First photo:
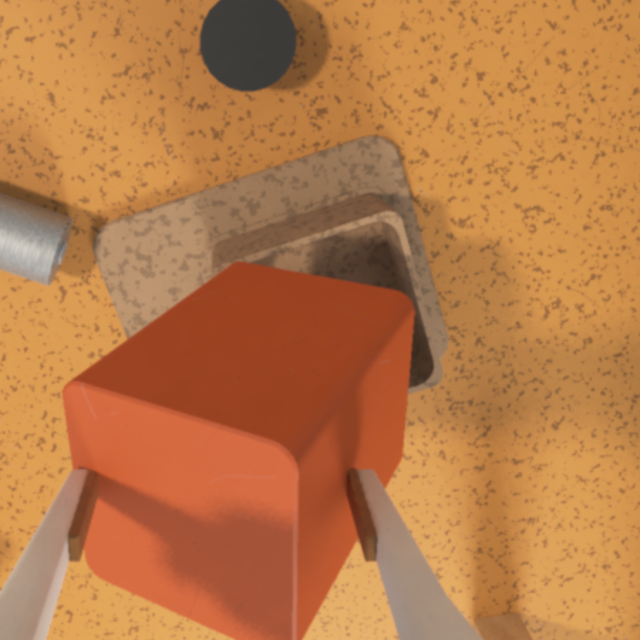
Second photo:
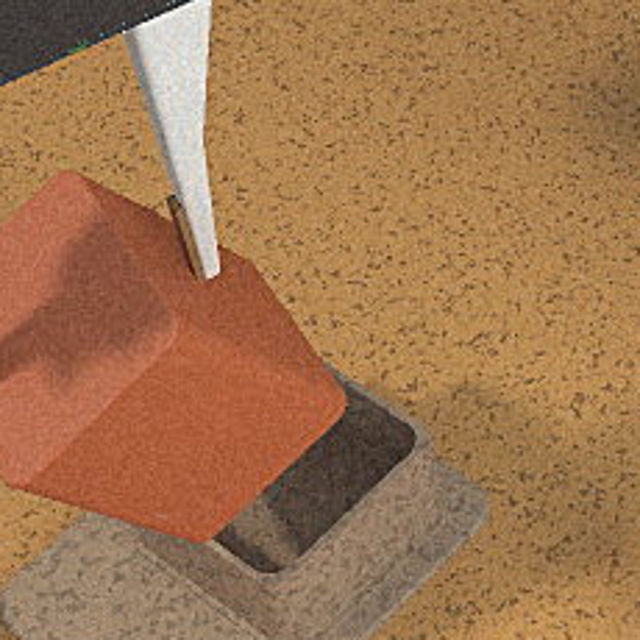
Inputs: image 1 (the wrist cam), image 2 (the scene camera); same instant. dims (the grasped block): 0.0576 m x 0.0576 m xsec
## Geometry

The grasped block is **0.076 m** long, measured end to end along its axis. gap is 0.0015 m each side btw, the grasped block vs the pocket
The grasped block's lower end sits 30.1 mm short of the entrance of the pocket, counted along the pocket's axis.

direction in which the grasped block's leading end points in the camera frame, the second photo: [0.41, 0.19, 0.90]
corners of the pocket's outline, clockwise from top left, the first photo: [215, 273], [393, 215], [438, 379], [270, 429]
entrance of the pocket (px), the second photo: [272, 453]
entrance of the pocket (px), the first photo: [329, 327]

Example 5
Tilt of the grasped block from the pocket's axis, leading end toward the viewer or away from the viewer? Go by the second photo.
away

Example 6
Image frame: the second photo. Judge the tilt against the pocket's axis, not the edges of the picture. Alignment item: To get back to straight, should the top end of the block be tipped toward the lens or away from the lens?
The top end should be tipped 15° away from the lens.

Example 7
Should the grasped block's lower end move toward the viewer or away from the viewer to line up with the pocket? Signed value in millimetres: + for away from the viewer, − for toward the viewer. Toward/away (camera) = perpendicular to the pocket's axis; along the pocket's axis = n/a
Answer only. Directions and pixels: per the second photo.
1.9

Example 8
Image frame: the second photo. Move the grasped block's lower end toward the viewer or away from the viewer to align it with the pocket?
away
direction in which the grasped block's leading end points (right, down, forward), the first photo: [0.49, -0.37, 0.79]
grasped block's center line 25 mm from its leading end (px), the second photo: [167, 378]

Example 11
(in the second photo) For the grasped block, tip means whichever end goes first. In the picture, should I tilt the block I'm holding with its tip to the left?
Yes

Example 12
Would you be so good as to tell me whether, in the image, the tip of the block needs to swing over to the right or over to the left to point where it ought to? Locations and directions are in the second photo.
It needs to swing 27° over to the left.

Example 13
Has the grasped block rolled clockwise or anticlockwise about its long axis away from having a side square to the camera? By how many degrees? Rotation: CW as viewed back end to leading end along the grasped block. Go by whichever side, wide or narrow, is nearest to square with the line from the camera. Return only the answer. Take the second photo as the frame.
clockwise, 28 degrees
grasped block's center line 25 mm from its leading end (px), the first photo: [277, 404]
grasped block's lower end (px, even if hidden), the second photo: [222, 400]
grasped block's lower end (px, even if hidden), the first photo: [314, 362]
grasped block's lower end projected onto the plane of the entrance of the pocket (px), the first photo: [303, 327]
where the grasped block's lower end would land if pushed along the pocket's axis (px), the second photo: [243, 467]

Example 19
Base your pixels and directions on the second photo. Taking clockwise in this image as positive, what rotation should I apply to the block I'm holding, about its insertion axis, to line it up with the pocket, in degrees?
-19°

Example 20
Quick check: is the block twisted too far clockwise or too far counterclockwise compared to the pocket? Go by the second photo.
clockwise
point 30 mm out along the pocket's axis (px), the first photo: [343, 362]
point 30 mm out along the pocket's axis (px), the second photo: [251, 386]

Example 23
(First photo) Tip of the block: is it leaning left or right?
Right.
